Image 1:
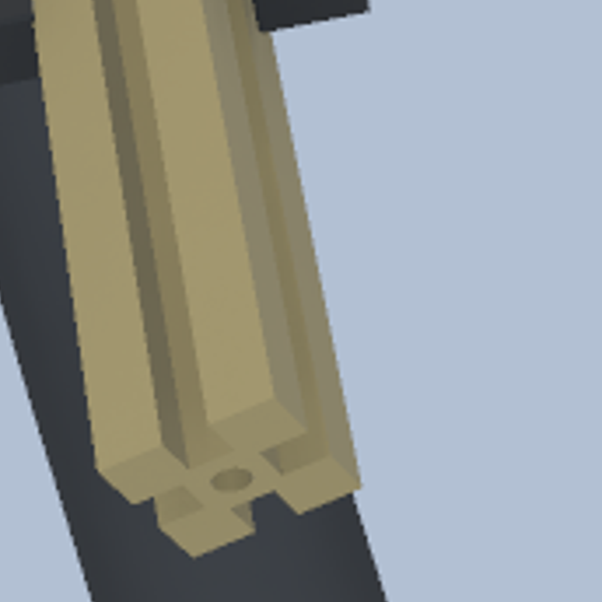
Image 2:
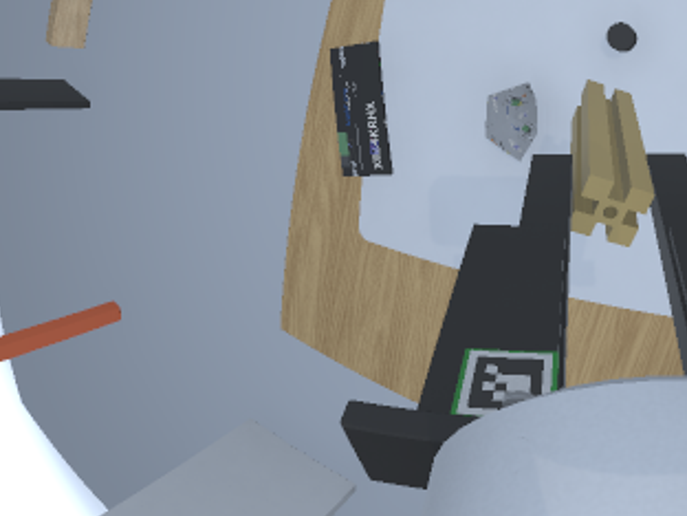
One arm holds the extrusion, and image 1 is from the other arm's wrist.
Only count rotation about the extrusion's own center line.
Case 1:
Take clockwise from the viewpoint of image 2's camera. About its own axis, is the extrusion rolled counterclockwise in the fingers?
No

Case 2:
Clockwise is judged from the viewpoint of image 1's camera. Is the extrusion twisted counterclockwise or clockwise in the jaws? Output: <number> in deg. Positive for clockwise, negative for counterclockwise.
-20

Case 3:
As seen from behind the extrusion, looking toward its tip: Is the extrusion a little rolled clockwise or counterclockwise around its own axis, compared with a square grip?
Clockwise
